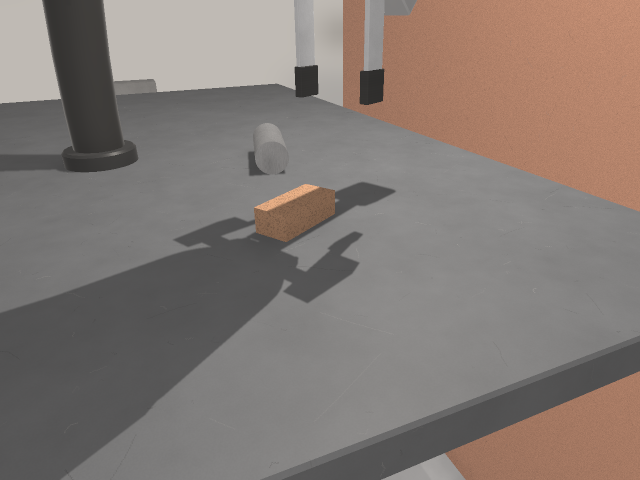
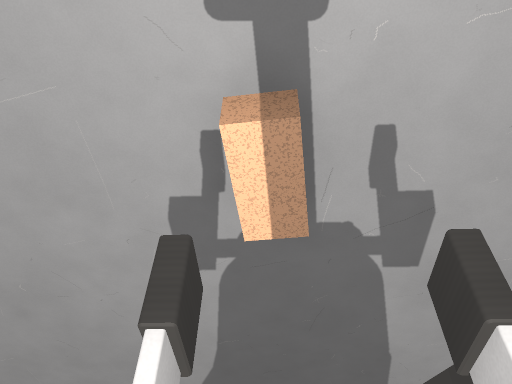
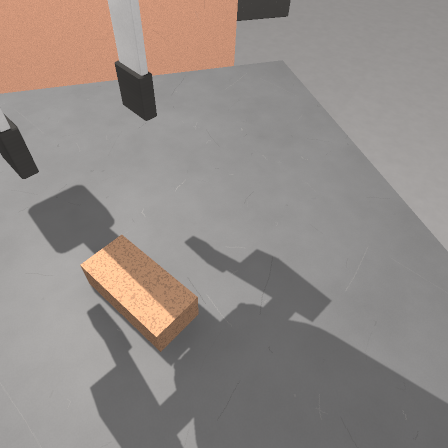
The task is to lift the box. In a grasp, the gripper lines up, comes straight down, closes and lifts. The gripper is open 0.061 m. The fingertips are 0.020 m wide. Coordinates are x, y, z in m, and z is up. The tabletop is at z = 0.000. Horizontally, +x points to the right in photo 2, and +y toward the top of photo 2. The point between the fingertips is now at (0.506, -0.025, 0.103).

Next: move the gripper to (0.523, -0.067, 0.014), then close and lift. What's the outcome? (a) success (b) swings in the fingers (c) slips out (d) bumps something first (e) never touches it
d

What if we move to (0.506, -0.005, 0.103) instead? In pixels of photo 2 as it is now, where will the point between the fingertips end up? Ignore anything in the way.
(323, 203)

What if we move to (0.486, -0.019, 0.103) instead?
(238, 244)
